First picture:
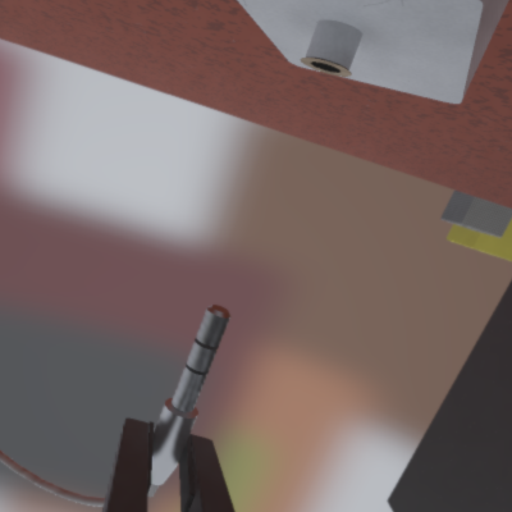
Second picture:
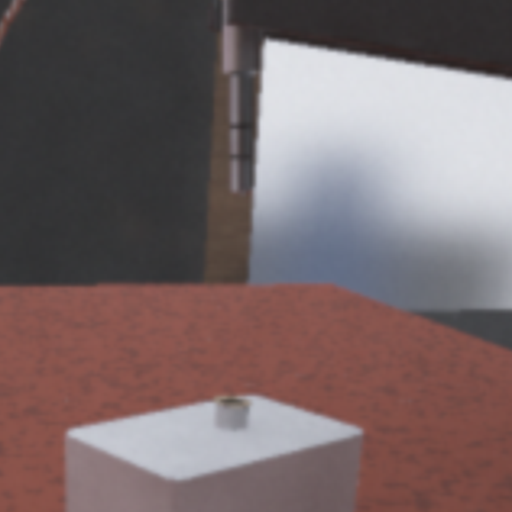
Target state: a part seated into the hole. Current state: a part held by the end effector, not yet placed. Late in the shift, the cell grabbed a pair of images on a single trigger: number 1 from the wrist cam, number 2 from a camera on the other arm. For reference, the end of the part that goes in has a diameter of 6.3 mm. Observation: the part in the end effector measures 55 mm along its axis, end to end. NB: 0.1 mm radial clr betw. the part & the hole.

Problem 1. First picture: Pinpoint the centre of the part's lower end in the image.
(220, 308)
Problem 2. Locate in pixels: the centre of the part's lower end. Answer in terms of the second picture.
(242, 194)
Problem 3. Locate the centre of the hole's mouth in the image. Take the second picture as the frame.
(232, 401)
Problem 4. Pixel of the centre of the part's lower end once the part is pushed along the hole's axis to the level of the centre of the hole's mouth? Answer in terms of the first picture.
(308, 60)
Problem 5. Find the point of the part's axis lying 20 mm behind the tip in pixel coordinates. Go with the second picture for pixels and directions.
(242, 113)
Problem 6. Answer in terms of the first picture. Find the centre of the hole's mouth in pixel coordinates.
(325, 67)
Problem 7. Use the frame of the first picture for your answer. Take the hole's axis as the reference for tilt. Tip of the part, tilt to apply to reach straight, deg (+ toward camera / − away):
-3°
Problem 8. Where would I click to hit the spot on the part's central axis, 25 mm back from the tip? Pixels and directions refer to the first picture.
(187, 392)
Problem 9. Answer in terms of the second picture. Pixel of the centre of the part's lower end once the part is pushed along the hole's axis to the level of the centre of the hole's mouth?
(228, 397)
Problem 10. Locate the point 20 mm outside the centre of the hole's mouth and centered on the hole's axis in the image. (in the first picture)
(289, 165)
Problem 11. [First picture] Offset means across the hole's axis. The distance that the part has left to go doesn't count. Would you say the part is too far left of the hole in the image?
Yes
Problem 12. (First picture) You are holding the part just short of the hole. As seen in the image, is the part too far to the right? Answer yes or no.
No
